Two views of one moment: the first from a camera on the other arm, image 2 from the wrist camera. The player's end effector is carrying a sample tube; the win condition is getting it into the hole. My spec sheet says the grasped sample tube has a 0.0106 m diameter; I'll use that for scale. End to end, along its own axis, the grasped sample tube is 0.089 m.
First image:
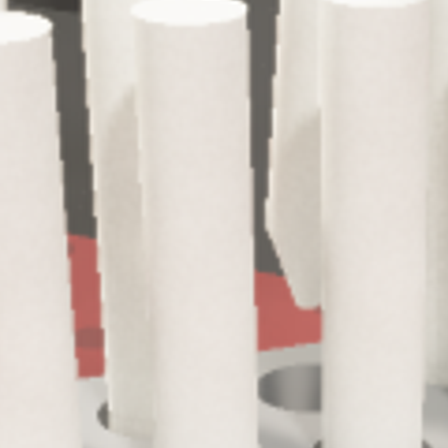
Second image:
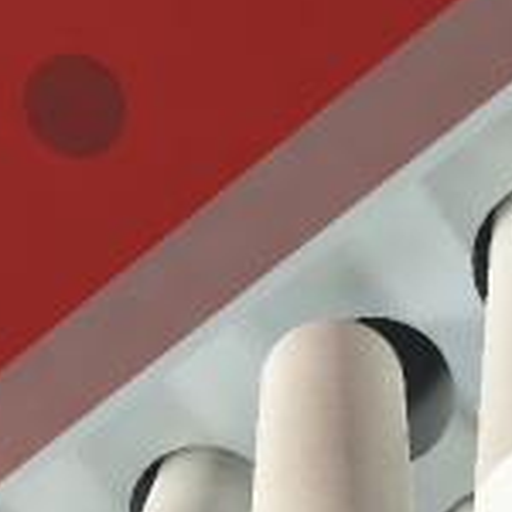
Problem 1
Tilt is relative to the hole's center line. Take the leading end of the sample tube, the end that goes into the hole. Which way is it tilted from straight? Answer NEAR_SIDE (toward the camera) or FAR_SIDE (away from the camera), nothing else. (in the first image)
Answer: FAR_SIDE
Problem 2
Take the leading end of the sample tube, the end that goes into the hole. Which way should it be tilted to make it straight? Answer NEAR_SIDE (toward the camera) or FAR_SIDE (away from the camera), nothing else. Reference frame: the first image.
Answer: NEAR_SIDE
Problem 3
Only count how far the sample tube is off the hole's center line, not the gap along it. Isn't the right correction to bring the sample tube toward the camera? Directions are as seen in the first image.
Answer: Yes
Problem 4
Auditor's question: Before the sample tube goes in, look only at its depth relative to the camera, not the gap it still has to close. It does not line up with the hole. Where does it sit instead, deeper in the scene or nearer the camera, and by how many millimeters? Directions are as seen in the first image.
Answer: Deeper in the scene, 7.7 mm
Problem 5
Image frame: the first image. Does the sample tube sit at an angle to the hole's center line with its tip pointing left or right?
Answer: Left
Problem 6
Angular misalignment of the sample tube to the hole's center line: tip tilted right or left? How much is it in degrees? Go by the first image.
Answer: 5° left
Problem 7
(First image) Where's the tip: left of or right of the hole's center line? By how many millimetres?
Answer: 0.4 mm left
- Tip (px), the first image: (307, 303)
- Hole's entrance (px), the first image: (312, 387)
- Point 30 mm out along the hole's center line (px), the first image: (309, 133)
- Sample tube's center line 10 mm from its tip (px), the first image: (313, 223)
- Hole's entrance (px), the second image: (373, 395)
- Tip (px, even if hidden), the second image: (332, 341)
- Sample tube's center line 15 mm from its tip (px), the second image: (332, 414)
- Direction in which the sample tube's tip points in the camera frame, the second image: [0.02, -0.52, 0.85]
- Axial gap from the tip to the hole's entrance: 7.2 mm
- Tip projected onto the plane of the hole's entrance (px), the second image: (339, 310)
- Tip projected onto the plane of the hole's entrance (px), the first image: (308, 360)
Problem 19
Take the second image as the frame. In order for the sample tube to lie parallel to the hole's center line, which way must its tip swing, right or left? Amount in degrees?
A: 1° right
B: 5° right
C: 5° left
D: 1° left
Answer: B
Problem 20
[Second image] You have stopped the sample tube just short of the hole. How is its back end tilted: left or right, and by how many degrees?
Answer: Right, 5°
